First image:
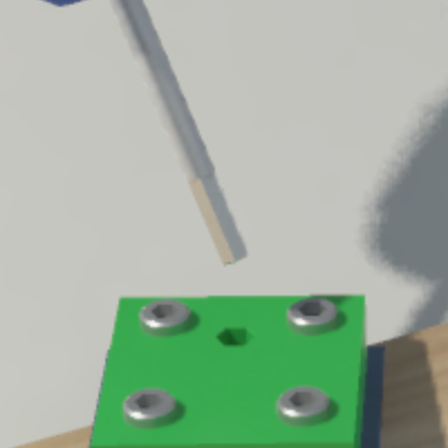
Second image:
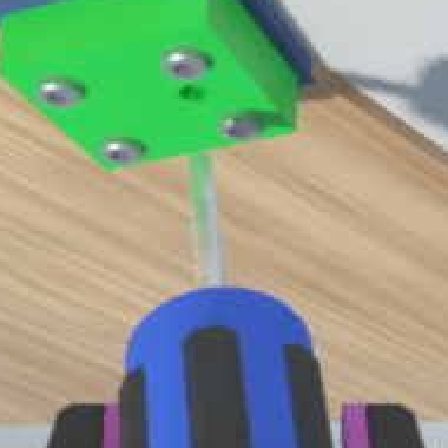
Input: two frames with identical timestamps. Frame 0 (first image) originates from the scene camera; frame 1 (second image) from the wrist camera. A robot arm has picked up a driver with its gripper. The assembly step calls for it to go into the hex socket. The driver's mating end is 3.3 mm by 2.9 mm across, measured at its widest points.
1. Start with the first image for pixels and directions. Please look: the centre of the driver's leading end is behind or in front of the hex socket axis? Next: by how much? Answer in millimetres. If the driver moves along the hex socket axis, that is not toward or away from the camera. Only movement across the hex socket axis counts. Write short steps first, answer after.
The first image: tip at (236, 259), hex socket at (235, 335)
The second image: tip at (198, 160), hex socket at (194, 93)
Let g be the gap along the axis, d the offset away from the first image's camera, and s the offset to the right in the first image
s ≈ 0.5 mm
In the first image it looks 8.2 mm out along the axis: 0.84 g + 0.54 d = 8.2
In the second image it looks 0.9 mm across the axis (right is positive): 0.84 d + 0.55 s = 0.9
Solving: g = 9.3 mm, d = 0.7 mm
Final answer: Behind, 0.7 mm
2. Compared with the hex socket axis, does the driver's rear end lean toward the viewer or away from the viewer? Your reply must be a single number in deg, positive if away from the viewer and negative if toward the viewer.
+20
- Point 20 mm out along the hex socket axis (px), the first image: (228, 176)
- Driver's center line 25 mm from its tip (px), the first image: (146, 46)
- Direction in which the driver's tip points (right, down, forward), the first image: [0.36, 0.92, 0.15]
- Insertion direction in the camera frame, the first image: [-0.03, 0.90, 0.43]
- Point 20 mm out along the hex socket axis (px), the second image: (187, 241)
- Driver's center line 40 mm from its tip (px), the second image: (222, 387)
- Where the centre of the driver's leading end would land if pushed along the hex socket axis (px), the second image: (201, 94)
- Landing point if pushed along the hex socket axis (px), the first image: (239, 331)
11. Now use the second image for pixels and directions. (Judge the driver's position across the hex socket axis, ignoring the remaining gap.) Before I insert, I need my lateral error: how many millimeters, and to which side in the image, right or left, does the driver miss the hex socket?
0.9 mm, right
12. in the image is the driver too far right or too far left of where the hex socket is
too far right
